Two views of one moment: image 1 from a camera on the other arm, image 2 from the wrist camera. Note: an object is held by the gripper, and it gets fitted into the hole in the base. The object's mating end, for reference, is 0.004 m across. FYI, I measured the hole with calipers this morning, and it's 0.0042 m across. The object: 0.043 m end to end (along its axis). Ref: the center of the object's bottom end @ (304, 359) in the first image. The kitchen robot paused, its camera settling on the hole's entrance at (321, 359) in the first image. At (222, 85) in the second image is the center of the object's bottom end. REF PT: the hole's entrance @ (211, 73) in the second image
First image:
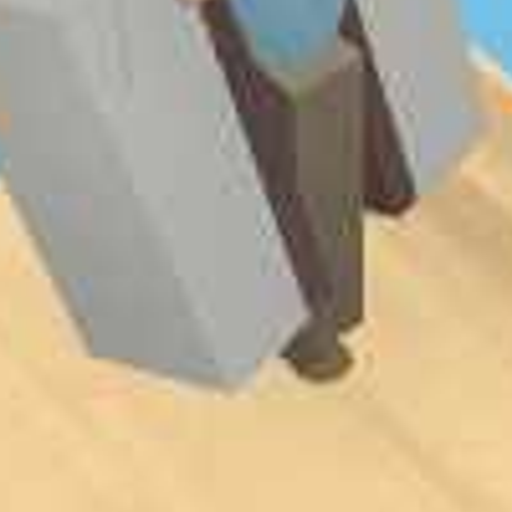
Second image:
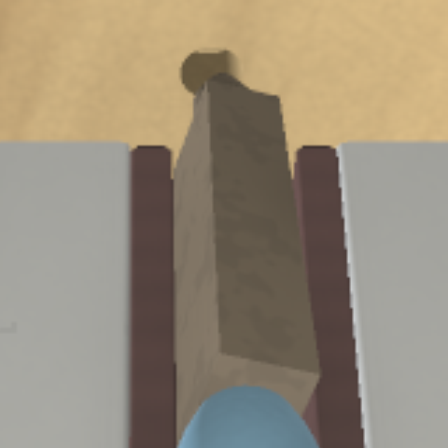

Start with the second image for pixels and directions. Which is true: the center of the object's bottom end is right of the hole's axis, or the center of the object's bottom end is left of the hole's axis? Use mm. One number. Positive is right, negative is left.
0.6
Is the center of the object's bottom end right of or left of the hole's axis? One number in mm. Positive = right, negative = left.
0.6
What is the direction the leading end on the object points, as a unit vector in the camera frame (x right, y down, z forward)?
[0.00, -0.49, 0.87]
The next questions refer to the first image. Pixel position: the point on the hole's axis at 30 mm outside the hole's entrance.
(303, 30)
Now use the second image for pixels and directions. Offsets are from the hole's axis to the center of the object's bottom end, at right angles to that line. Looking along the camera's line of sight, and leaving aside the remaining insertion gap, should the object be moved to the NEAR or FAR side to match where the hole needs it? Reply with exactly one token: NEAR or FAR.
NEAR
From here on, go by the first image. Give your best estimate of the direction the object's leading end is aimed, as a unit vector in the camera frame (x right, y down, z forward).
[0.02, 0.62, 0.78]
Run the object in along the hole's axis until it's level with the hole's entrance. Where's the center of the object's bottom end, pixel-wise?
(304, 360)
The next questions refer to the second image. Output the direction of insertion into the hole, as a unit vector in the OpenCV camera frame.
[0.00, -0.49, 0.87]
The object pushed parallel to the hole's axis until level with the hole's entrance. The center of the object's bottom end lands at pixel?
(222, 84)
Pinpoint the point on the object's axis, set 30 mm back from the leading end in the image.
(245, 432)
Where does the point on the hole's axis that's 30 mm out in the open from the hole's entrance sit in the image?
(232, 417)
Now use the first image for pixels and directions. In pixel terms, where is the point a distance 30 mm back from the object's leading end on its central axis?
(284, 29)
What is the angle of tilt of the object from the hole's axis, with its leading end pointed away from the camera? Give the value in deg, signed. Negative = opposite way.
0.0
